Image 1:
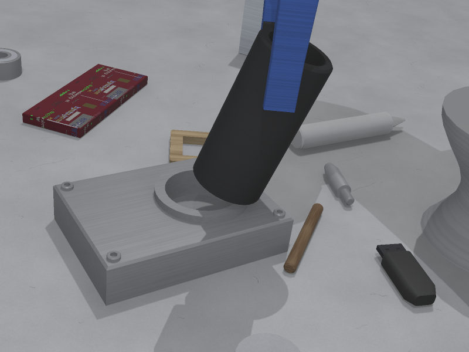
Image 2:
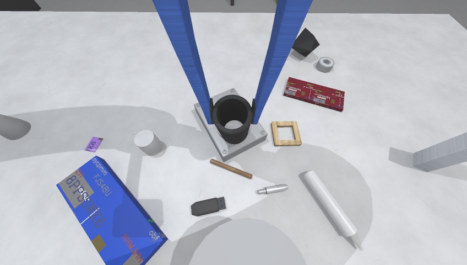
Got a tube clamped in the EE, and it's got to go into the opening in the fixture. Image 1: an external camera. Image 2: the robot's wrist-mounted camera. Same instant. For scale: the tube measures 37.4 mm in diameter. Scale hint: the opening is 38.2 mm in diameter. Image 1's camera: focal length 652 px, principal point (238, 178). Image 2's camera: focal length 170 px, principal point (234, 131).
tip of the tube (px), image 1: (227, 180)
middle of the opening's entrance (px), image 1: (202, 189)
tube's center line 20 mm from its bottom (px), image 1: (243, 149)
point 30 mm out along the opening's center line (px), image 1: (207, 137)
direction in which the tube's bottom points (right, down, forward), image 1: [-0.41, 0.76, 0.49]
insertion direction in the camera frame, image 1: [-0.12, 0.85, 0.52]
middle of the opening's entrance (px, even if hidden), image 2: (233, 125)
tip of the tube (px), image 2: (234, 130)
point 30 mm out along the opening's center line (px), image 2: (233, 112)
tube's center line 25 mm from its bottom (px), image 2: (233, 126)
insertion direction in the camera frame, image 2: [-0.01, 0.48, 0.88]
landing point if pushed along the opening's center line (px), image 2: (234, 132)
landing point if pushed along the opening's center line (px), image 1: (225, 190)
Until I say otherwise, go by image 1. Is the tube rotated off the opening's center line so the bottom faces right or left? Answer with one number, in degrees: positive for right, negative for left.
-18
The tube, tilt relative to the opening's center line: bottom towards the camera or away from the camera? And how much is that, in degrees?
1° away
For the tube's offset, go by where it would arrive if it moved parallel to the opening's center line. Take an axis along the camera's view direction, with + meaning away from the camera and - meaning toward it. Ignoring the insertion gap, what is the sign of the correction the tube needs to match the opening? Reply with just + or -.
-
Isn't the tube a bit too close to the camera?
No
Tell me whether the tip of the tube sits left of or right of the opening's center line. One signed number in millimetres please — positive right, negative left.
11.9
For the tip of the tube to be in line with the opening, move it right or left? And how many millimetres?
11.9 mm left
